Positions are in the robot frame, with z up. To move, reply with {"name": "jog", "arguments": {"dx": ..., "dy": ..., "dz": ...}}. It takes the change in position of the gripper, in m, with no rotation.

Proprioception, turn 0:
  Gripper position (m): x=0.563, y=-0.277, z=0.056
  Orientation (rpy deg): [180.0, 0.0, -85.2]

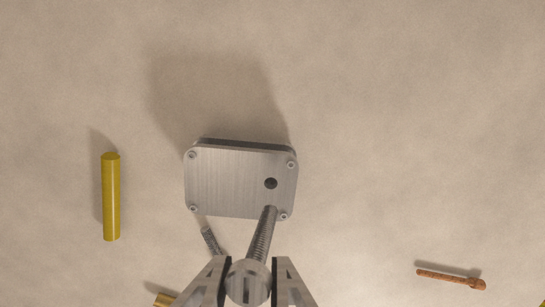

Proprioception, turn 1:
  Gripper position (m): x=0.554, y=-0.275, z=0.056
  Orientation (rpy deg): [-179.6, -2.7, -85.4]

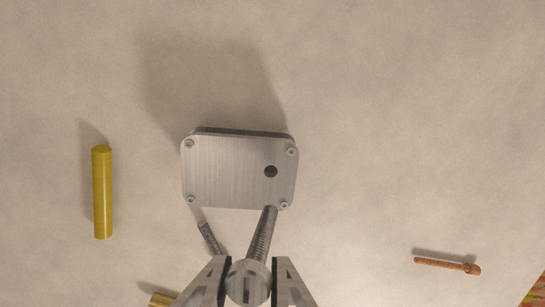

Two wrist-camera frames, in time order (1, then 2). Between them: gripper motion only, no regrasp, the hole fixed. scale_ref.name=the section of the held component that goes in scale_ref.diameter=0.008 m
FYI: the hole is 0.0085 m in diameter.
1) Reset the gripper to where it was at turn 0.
{"name": "jog", "arguments": {"dx": 0.009, "dy": -0.002, "dz": 0.000}}
